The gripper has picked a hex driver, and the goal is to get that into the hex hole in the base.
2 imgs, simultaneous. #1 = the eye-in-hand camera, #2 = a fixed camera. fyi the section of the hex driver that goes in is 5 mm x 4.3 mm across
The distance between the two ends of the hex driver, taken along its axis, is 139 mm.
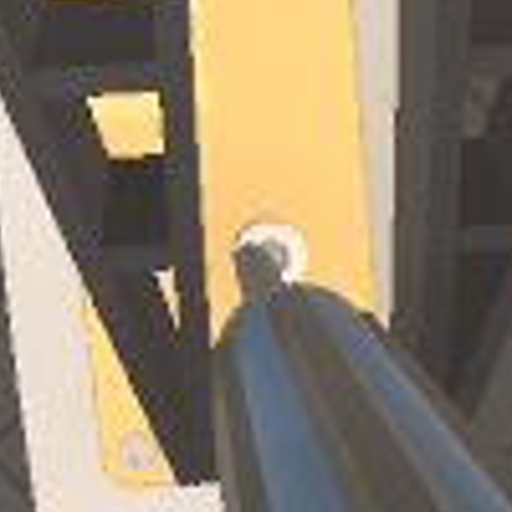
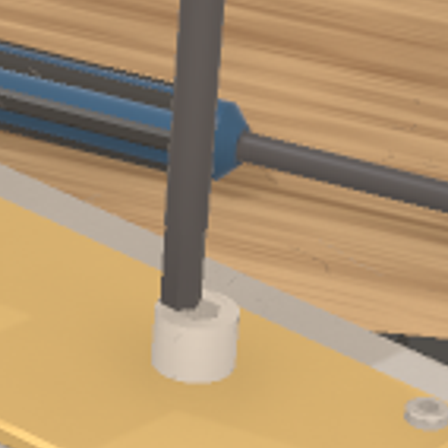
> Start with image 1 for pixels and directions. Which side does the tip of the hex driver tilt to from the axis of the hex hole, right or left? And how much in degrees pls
1° right
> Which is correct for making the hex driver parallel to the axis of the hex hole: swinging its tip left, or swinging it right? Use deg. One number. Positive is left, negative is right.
1
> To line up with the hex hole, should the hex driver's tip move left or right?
right
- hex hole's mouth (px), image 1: (270, 258)
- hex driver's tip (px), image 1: (250, 259)
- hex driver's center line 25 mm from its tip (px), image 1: (262, 287)
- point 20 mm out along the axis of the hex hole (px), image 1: (284, 279)
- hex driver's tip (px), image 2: (180, 302)
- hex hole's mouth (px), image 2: (197, 309)
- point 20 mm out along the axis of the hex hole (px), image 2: (210, 152)
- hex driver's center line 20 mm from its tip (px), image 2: (191, 145)
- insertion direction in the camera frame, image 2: [-0.11, 0.89, 0.44]
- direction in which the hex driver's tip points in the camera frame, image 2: [-0.10, 0.89, 0.45]
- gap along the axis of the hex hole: 1.7 mm
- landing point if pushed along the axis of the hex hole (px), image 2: (179, 315)
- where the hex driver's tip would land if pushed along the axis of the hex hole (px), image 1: (249, 257)
